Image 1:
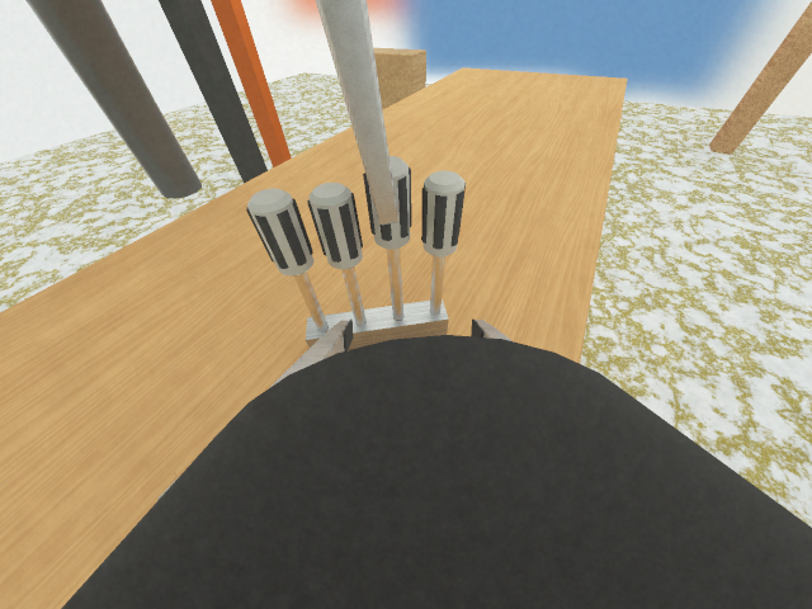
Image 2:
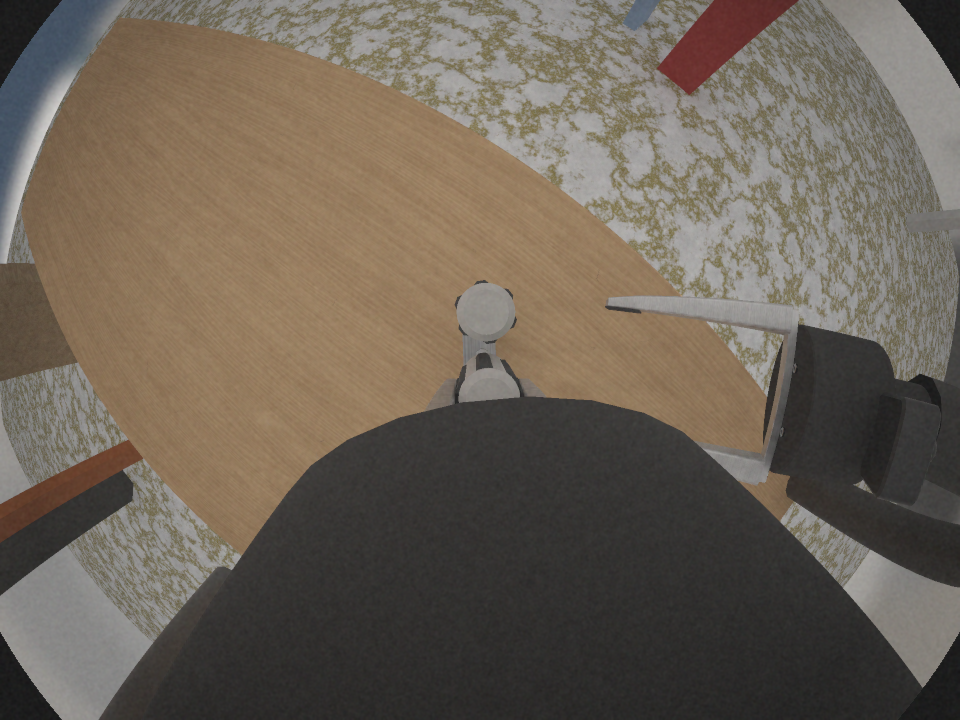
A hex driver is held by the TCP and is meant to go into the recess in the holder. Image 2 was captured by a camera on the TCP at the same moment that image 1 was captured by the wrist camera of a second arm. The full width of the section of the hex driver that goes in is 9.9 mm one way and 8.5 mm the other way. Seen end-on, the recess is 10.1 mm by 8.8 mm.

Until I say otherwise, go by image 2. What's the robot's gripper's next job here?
It's lined up and straight, so slide it straight in.
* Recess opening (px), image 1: (398, 317)
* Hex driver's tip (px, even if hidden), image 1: (398, 316)
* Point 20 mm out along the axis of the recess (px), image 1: (397, 302)
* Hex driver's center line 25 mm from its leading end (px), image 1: (397, 298)
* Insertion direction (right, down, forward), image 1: [0.03, 0.66, 0.75]
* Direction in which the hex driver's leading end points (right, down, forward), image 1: [0.03, 0.66, 0.75]
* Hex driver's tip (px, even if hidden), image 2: (482, 354)
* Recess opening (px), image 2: (482, 354)
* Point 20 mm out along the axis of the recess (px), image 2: (482, 358)
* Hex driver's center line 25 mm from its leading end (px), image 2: (482, 359)
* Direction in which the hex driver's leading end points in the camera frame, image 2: [-0.02, -0.15, 0.99]
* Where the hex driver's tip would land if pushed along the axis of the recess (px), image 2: (482, 354)
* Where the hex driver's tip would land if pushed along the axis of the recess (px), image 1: (398, 316)
